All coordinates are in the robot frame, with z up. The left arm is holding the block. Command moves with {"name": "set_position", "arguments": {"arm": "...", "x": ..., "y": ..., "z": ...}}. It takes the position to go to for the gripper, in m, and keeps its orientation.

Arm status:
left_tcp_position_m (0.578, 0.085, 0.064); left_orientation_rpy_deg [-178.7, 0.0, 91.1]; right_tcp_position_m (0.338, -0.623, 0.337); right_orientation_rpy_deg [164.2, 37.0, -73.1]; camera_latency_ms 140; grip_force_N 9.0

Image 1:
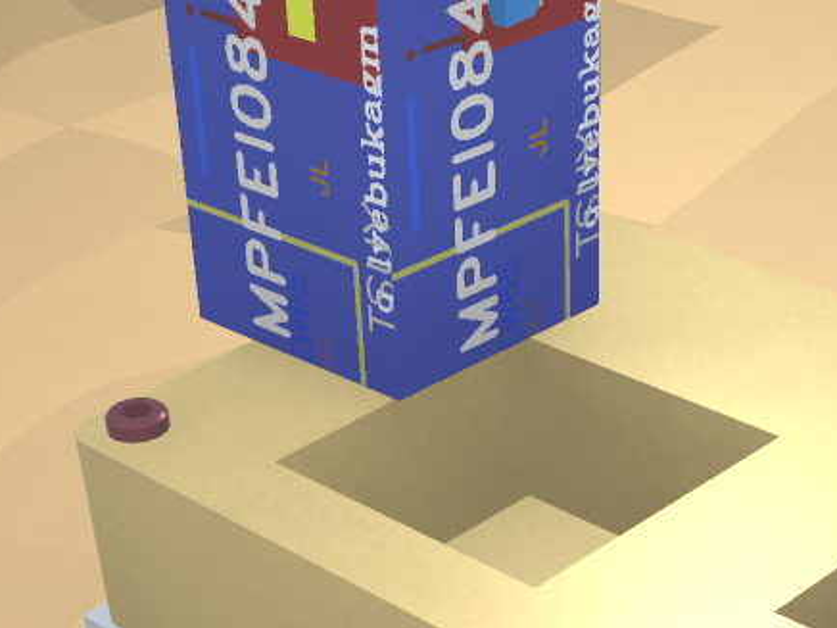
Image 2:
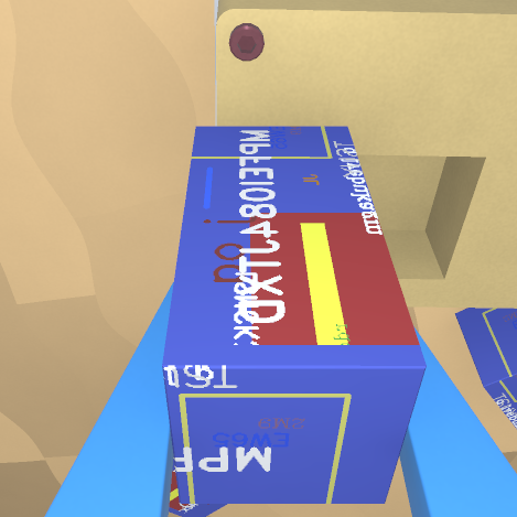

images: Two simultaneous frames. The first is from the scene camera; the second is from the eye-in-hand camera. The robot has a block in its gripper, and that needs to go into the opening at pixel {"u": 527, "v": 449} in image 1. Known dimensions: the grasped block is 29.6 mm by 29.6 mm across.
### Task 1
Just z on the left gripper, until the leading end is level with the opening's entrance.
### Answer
{"name": "set_position", "arguments": {"arm": "left", "x": 0.578, "y": 0.085, "z": 0.062}}
